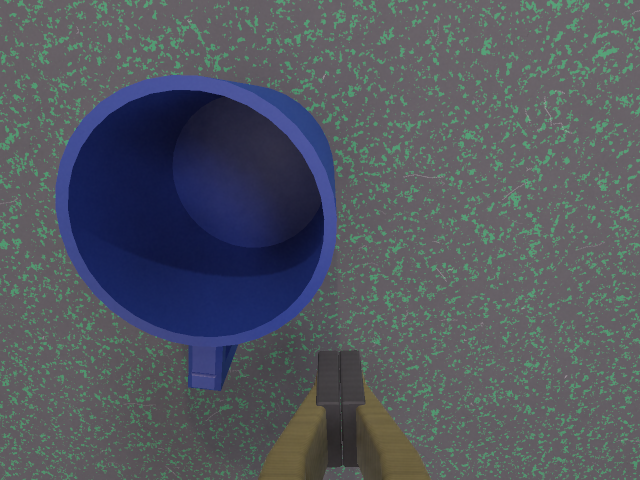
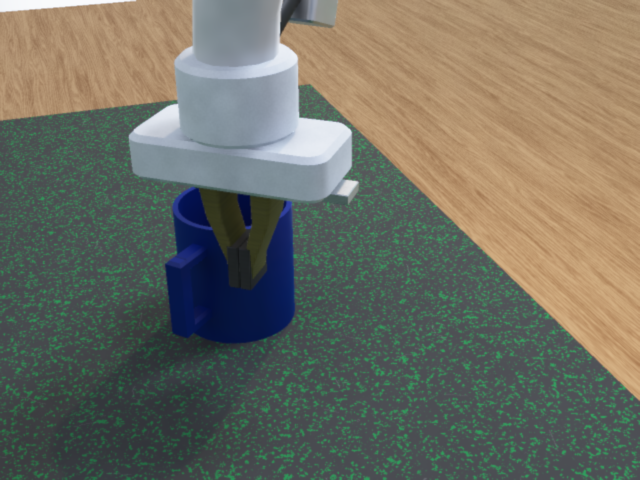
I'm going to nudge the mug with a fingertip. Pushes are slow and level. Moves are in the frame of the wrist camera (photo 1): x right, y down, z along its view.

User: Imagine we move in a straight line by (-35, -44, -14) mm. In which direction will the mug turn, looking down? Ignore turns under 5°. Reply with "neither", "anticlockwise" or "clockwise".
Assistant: neither
